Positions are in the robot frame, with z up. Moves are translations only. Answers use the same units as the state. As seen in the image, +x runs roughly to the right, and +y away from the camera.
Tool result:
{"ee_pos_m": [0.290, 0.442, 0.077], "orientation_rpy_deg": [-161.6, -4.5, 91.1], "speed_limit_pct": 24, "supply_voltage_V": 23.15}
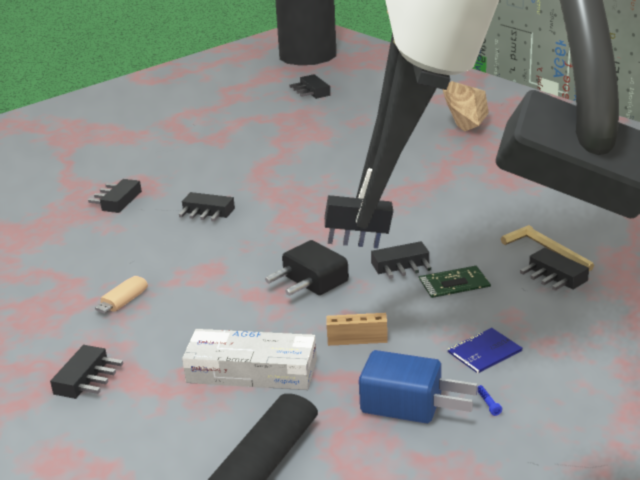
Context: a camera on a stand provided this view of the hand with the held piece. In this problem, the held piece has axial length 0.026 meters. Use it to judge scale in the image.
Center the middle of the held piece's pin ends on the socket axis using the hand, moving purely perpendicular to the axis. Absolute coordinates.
[0.290, 0.442, 0.077]

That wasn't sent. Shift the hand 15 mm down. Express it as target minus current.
[0.000, 0.000, -0.015]
